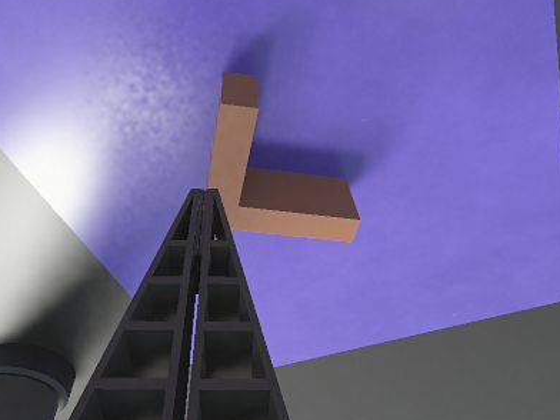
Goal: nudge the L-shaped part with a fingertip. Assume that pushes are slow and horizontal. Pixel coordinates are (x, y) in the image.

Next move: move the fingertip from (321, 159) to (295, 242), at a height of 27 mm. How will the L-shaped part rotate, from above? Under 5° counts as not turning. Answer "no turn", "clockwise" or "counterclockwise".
clockwise
